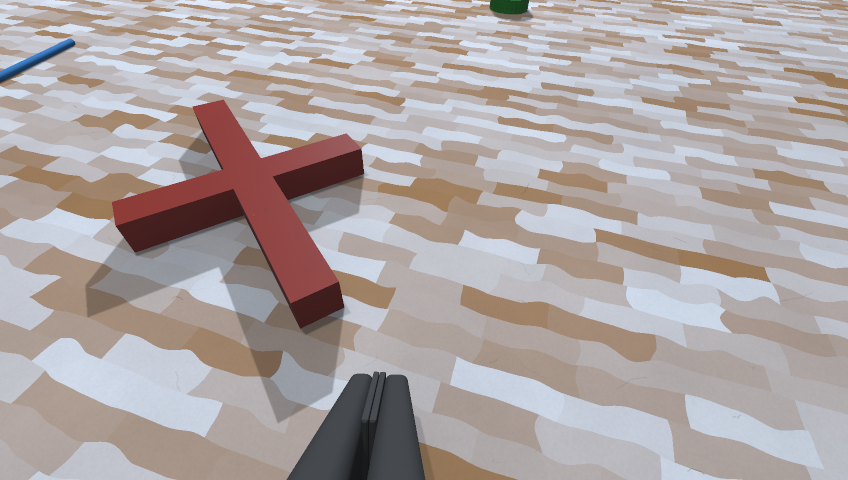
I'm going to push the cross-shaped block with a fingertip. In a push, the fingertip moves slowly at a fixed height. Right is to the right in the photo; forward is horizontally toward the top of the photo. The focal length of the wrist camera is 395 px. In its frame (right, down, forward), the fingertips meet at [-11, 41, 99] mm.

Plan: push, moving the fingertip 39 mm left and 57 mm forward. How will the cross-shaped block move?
It slides along with almost no turn.

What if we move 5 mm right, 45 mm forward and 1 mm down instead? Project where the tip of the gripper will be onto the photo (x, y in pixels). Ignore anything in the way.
[404, 271]

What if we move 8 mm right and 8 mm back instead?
[410, 440]
